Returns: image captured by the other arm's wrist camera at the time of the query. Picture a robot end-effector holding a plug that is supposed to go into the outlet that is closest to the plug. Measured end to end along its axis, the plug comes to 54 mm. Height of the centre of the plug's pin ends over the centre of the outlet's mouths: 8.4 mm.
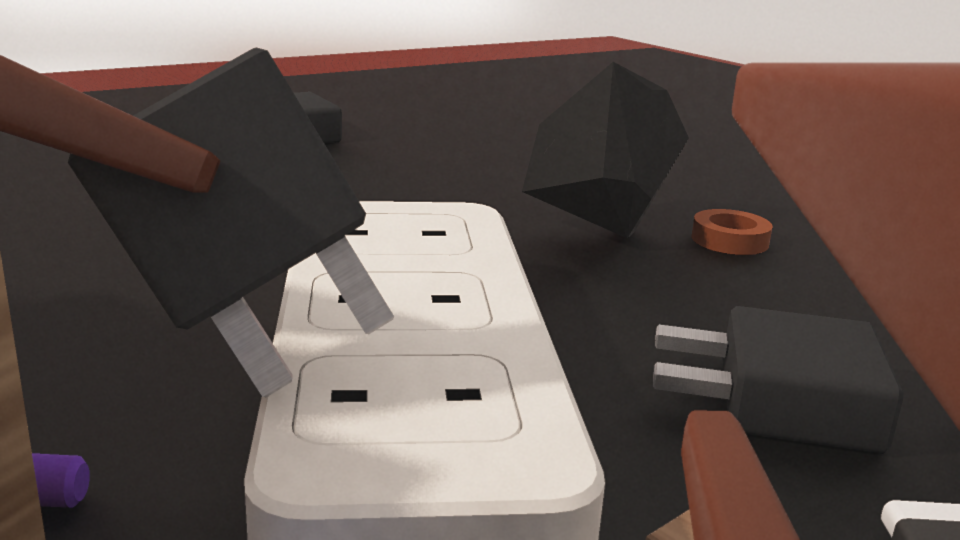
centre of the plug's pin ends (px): (330, 356)
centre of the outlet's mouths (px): (406, 395)
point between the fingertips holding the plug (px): (219, 177)
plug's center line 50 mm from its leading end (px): (183, 123)
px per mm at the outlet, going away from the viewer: 2.6
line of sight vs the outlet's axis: 60 degrees
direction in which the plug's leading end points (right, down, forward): [0.50, 0.85, 0.16]
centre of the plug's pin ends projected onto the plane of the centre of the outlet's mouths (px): (330, 395)
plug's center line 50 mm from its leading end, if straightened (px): (326, 91)

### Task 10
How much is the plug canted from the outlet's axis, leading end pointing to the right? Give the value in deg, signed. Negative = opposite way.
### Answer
31

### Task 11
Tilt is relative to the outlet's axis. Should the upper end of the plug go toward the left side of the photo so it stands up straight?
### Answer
No

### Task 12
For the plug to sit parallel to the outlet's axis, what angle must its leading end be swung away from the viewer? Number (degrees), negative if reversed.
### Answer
16

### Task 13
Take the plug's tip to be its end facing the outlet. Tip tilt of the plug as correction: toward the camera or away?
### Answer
As correction, the tip should be tilted 16° away from the camera.

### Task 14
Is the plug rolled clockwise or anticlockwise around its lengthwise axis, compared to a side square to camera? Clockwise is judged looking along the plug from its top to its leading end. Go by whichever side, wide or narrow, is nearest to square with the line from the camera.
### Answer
clockwise

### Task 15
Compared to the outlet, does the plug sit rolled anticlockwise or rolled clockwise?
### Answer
anticlockwise
